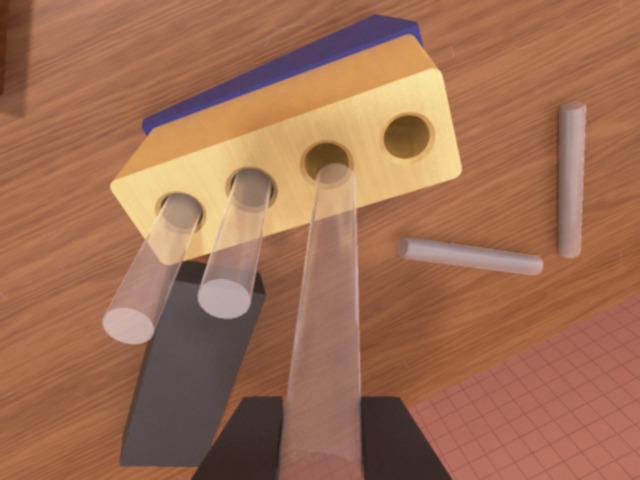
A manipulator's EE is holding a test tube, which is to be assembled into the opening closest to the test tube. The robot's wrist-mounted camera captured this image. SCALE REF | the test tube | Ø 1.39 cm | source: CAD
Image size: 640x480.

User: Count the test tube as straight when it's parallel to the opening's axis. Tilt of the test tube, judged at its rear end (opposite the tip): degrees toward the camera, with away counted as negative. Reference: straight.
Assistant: 2°
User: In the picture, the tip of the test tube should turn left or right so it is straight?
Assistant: left
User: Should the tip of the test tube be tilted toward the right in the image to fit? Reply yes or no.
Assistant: no
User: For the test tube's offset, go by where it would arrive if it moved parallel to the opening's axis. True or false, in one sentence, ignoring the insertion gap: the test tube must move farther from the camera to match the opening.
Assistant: False, it must not move farther from the camera.
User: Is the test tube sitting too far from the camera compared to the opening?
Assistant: Yes
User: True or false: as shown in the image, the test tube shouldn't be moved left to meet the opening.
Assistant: False
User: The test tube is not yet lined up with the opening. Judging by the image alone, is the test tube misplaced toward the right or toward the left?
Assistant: Toward the right
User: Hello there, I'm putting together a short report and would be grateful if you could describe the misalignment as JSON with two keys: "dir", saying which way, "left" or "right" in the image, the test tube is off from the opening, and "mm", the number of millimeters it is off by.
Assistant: {"dir": "right", "mm": 3.0}
